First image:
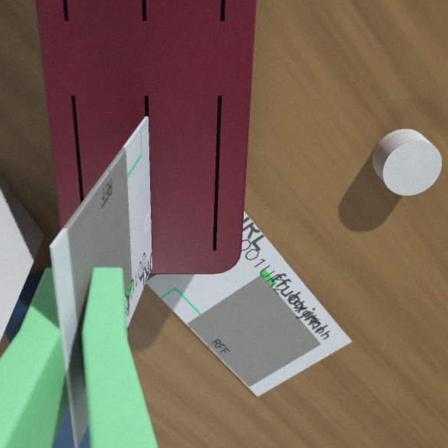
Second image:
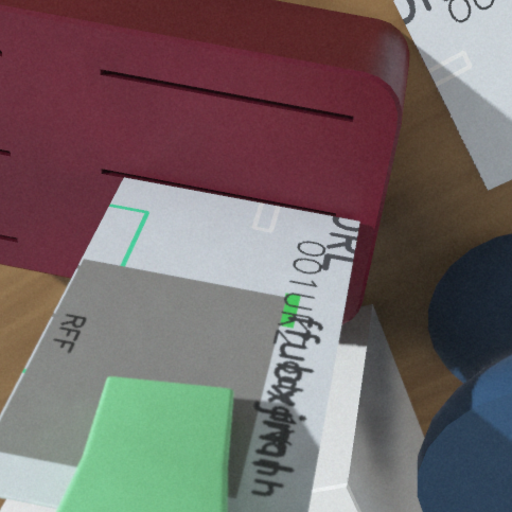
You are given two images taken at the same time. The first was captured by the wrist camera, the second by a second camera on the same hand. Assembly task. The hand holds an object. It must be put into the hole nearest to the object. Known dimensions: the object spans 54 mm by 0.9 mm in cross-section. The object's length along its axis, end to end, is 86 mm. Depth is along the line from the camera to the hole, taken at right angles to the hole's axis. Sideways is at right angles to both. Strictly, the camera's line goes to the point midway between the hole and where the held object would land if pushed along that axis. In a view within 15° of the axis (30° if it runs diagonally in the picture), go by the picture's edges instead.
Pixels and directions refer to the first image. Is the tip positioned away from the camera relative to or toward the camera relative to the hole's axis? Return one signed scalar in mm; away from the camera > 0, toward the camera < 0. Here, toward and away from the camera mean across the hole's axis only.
5.7
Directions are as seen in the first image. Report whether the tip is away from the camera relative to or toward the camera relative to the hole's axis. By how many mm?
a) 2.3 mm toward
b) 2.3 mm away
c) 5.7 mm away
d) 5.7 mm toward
c
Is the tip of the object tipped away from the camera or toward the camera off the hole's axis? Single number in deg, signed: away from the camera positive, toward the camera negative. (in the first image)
-2
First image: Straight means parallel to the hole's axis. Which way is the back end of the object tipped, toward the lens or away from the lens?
Away from the lens
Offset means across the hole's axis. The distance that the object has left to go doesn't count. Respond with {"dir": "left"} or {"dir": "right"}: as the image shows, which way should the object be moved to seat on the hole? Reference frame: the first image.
{"dir": "left"}
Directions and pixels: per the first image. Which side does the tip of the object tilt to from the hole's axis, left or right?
Right
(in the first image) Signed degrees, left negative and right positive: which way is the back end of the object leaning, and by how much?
-9°
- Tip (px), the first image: [149, 196]
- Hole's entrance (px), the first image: [148, 178]
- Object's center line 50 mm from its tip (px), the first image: [109, 272]
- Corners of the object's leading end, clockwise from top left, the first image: [145, 120], [148, 120], [152, 263], [149, 262]
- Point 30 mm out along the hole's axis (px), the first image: [144, 217]
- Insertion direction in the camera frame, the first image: [0.00, -0.50, 0.86]
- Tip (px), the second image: [241, 200]
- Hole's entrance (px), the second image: [217, 193]
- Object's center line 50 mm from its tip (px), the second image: [187, 358]
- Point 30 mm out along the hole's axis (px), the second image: [184, 258]
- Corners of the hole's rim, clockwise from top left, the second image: [105, 169], [331, 212], [330, 217], [105, 174]
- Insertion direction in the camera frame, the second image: [0.15, -0.60, 0.78]
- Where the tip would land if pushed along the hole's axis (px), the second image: [242, 197]
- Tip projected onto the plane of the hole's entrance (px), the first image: [149, 194]
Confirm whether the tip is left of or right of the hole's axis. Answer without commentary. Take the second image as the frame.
Right
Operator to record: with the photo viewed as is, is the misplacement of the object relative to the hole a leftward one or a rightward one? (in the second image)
Rightward
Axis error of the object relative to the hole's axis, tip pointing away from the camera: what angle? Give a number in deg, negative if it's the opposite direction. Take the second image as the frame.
-9
